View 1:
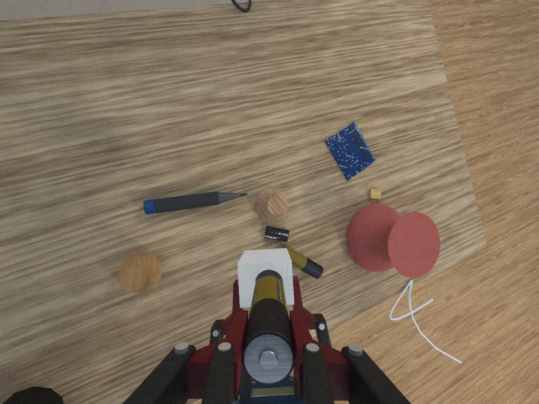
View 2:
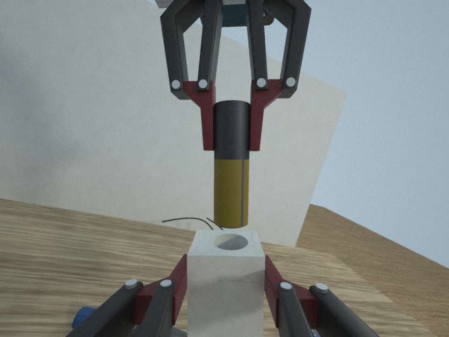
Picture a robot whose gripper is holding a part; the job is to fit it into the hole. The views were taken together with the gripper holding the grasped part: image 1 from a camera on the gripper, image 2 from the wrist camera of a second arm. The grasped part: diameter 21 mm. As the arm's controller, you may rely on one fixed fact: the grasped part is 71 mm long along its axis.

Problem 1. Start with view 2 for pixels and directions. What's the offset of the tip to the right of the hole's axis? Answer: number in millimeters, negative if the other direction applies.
0.1
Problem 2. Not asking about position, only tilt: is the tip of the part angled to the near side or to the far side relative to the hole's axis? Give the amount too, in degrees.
0°
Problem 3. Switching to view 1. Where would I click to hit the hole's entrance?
(269, 284)
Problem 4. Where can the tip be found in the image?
(269, 290)
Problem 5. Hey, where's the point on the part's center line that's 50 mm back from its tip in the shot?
(268, 330)
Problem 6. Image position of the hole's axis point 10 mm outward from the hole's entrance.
(269, 289)
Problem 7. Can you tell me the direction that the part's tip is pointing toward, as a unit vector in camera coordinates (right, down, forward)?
[0.00, 0.01, 1.00]
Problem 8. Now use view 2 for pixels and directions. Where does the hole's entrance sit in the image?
(230, 241)
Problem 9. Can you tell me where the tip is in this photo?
(230, 222)
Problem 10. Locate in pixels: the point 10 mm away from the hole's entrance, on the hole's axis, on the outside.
(230, 225)
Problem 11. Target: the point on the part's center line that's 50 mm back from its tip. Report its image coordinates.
(231, 139)
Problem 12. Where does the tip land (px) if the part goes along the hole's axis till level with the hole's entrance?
(230, 241)
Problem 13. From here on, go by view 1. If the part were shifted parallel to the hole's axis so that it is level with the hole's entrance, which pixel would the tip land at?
(269, 284)
